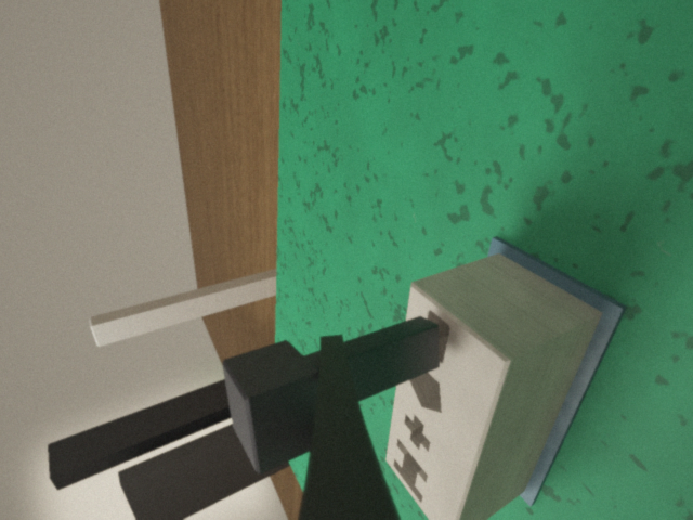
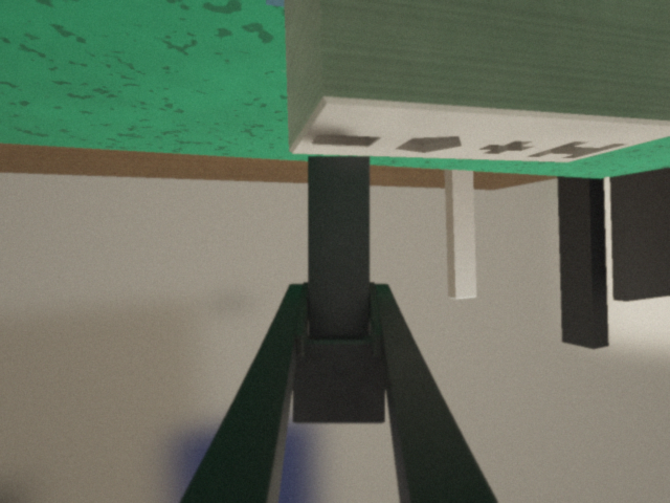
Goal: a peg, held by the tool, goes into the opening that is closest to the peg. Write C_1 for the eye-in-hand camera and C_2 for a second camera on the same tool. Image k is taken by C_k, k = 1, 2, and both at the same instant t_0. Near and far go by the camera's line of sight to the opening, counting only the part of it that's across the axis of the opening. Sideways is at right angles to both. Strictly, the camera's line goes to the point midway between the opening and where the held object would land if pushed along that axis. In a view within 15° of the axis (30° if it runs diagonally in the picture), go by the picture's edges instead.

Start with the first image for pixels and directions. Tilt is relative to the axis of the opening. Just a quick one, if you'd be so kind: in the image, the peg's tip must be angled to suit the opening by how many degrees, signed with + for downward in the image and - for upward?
-2°
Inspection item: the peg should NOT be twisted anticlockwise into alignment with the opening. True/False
True
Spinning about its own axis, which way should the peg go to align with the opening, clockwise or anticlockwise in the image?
It should go clockwise.
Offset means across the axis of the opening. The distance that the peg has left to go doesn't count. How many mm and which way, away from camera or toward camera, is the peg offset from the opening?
5.1 mm toward the camera.
